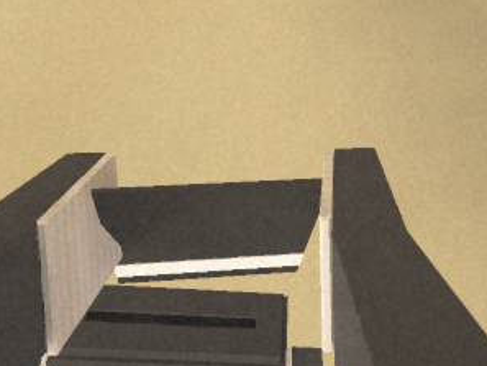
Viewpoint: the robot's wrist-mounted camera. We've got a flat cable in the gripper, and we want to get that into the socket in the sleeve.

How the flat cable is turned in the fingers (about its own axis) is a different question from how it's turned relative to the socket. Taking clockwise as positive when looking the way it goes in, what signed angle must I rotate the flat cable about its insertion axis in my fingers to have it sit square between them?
6°

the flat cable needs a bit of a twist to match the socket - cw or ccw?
cw

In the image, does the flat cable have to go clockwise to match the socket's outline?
Yes.

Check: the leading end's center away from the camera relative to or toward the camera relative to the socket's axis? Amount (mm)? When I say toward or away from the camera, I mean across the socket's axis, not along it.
away, 2.4 mm

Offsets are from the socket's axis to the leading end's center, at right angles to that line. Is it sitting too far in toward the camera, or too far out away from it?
Too far out away from it

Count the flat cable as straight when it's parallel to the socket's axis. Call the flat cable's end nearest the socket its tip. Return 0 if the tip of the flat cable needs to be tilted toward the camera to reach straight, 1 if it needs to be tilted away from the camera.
0

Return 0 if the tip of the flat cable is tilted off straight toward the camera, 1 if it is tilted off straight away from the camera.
1

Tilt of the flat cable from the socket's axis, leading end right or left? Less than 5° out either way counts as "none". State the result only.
none

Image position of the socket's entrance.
(172, 319)

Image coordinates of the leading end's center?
(209, 274)

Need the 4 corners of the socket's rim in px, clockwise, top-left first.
(87, 310), (256, 318), (256, 328), (85, 319)

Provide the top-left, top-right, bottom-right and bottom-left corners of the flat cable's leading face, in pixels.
(121, 277), (294, 266), (294, 272), (121, 283)

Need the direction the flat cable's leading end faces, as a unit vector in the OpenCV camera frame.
[-0.14, 0.52, 0.84]

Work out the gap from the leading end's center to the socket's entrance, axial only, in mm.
15.2 mm

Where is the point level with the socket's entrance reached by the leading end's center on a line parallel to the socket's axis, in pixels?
(206, 305)

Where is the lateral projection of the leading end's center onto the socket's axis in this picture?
(172, 289)
